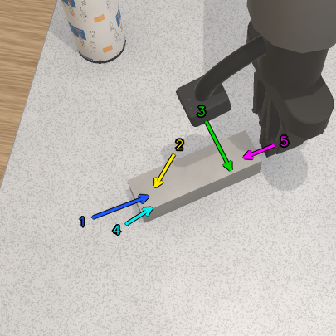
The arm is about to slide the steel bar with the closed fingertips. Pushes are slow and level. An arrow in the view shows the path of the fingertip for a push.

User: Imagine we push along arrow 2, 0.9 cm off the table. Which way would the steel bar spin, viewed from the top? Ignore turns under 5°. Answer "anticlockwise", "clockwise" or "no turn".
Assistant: anticlockwise
